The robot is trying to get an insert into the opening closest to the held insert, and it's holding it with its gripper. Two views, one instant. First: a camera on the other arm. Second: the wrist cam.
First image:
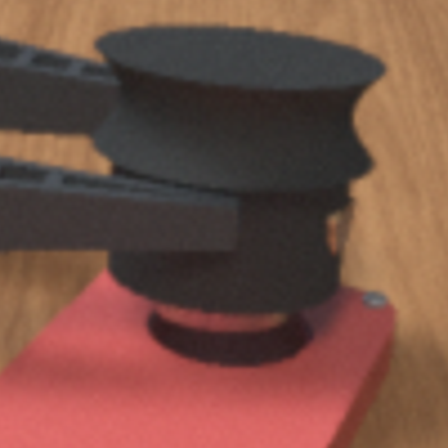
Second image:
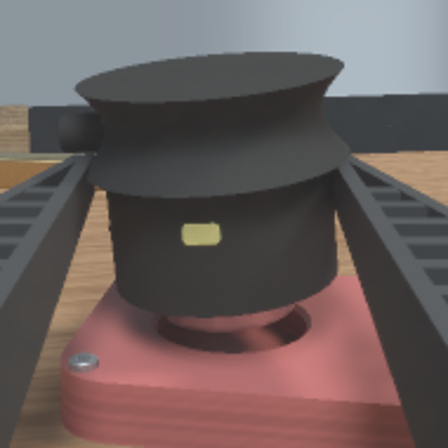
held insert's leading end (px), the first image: [220, 306]
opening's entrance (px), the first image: [229, 327]
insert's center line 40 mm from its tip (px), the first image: [238, 84]
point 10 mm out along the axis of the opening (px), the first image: [233, 277]
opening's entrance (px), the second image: [231, 319]
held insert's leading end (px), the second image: [229, 304]
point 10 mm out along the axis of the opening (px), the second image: [232, 270]
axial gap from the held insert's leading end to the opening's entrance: 3.9 mm
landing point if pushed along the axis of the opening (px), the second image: [229, 323]
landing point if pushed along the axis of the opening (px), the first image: [219, 325]
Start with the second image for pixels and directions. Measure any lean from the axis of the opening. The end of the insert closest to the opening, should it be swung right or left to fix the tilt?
It should be swung left.
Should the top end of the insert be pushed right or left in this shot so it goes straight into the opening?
Right.
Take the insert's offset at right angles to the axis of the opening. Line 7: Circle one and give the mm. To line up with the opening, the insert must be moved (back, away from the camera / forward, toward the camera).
Back, away from the camera, 2.1 mm
